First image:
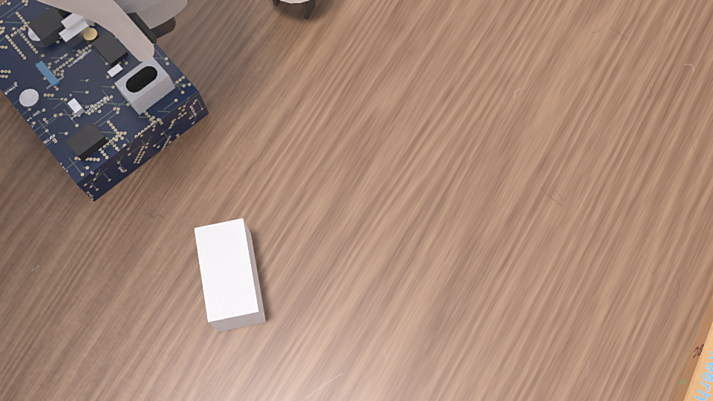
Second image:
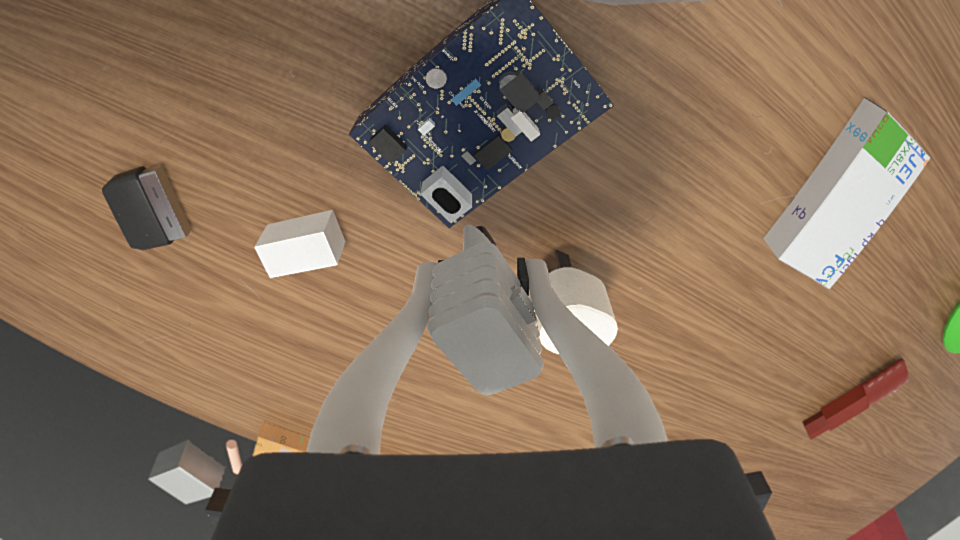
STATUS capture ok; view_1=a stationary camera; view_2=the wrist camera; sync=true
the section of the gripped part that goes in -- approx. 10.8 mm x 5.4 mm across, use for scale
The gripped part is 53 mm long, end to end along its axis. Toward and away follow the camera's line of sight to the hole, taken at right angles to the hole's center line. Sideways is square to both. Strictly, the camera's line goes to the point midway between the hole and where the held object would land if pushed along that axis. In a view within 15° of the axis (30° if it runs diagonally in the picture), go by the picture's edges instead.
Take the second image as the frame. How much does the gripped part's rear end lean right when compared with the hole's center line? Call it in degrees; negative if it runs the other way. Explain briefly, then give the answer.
Leading end at (483, 237)
50 mm back along its center line: (487, 347)
If it were straight, that would be at (487, 347)
The difference has a component of 0.0 px left
At about 4.03 px/mm, that's 0.0 / 4.03 = 0.0 mm
Its rear end leans asin(0.0 / 50) = 0° that way
=> 0
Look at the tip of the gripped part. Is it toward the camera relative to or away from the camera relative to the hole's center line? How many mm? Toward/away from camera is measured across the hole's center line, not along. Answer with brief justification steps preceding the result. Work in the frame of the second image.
The second image: leading end at (483, 237), hole at (446, 200)
The first image: leading end at (160, 29), hole at (141, 79)
Let g be the gap along the axis, d the offset away from the second image's camera, and s the offset to the right in the second image
s ≈ 12.3 mm
In the second image it looks 10.8 mm out along the axis: 0.48 g + 0.87 d - 0.06 s = 10.8
In the first image it looks 10.5 mm out along the axis: 0.51 g - 0.47 d + 0.72 s = 10.5
Solving: g = 10.2 mm, d = 7.6 mm
=> 7.6 mm away
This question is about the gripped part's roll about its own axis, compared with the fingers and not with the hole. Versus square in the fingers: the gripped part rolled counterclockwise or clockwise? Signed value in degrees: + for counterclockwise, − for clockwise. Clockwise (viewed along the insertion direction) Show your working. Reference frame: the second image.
Across its leading end, its midline runs from (477, 240) to (489, 234)
Square in the fingers, that would run from (476, 237) to (490, 237)
So it's rolled about 28° counterclockwise
=> +28
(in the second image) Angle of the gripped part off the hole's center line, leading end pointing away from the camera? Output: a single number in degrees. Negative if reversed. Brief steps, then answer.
Leading end at (483, 237)
50 mm back along its center line: (487, 347)
If it were straight, that would be at (487, 347)
The difference has a component of 0.0 px away from the camera
At about 2.87 px/mm, that's 0.0 / 2.87 = 0.0 mm
Its rear end leans asin(0.0 / 50) = 0° that way
=> 0
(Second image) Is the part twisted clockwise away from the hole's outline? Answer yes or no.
Yes
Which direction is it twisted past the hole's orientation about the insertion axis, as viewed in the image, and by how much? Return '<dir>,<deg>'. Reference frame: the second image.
clockwise,11
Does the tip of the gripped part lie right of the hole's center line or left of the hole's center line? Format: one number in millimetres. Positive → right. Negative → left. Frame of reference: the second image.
+12.3
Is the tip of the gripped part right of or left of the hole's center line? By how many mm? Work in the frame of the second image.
12.3 mm right
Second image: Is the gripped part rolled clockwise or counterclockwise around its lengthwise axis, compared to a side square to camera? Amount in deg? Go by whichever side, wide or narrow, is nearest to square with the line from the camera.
27° counterclockwise
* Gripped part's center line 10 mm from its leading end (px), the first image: (152, 12)
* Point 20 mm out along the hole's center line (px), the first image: (123, 48)
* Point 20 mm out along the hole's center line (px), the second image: (443, 233)
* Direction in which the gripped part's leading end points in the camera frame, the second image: [-0.02, -0.59, 0.81]
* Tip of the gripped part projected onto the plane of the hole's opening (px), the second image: (482, 221)
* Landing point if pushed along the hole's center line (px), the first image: (168, 45)
